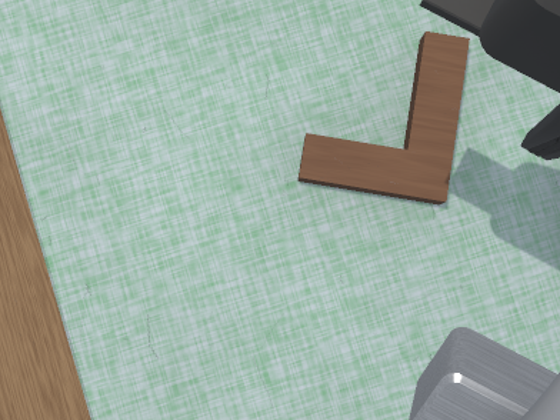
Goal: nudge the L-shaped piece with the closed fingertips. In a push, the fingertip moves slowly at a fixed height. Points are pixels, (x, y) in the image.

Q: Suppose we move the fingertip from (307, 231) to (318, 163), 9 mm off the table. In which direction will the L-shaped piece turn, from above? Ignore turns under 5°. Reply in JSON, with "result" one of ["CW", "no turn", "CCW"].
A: {"result": "CW"}
